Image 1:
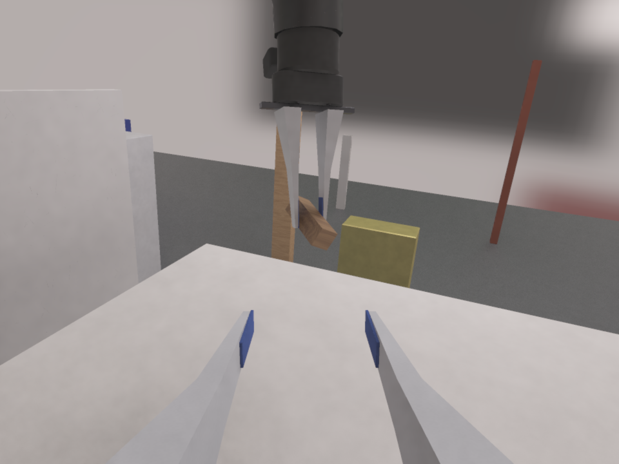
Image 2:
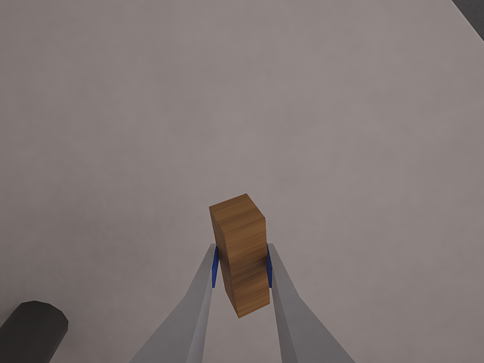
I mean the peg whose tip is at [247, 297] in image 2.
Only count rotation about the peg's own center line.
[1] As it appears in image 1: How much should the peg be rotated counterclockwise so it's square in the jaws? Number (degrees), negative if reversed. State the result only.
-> +25
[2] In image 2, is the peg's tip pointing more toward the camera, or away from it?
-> away
